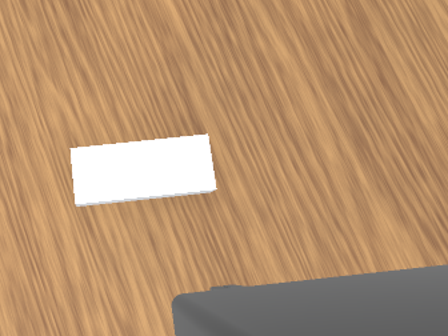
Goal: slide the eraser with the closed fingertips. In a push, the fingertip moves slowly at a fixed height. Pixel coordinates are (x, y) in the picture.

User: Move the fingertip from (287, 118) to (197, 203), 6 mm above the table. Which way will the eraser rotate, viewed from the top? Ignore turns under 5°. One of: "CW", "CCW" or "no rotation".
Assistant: CW
